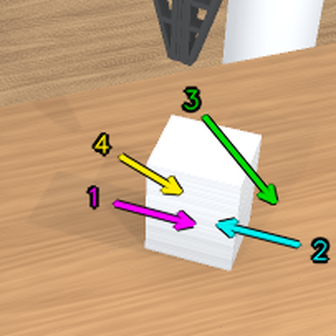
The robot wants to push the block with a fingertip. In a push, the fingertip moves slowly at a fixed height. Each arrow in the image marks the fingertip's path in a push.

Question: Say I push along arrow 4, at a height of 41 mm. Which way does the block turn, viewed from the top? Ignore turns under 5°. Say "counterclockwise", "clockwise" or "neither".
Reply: counterclockwise
